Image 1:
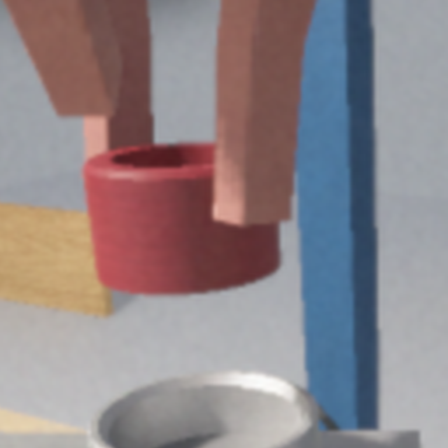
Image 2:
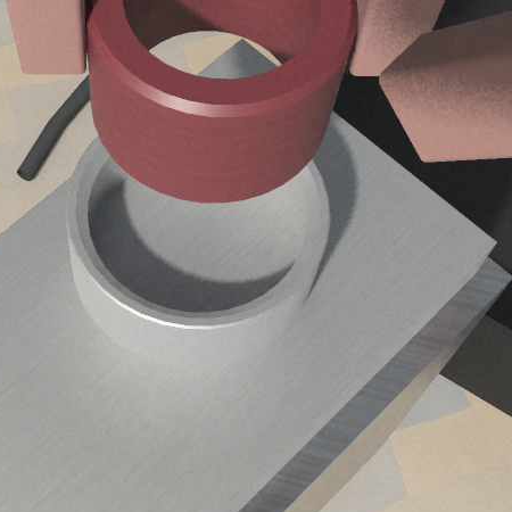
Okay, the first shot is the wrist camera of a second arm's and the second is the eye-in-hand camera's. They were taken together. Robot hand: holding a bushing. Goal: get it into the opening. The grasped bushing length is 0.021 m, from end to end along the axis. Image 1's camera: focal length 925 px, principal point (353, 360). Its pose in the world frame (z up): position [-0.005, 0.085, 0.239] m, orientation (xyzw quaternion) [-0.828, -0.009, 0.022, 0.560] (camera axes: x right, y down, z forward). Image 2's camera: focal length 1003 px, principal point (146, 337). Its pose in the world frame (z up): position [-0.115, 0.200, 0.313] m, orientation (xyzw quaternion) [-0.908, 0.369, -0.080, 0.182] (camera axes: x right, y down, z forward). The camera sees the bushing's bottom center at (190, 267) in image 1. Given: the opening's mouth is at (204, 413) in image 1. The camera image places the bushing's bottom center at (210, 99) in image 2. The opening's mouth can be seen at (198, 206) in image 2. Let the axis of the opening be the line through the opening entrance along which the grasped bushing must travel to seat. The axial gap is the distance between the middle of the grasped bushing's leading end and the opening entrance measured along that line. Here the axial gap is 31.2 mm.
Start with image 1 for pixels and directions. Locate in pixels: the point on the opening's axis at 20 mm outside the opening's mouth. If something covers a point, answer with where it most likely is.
(196, 322)

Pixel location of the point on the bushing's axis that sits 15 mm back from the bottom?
(183, 190)

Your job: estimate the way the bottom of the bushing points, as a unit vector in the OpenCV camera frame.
[0.03, 0.93, 0.37]

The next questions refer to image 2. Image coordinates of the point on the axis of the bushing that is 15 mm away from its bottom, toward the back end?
(218, 31)

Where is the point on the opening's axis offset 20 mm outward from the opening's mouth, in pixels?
(205, 142)

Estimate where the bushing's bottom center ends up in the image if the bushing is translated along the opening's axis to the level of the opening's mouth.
(198, 207)

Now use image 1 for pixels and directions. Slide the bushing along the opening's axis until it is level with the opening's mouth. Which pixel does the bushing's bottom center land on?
(204, 413)
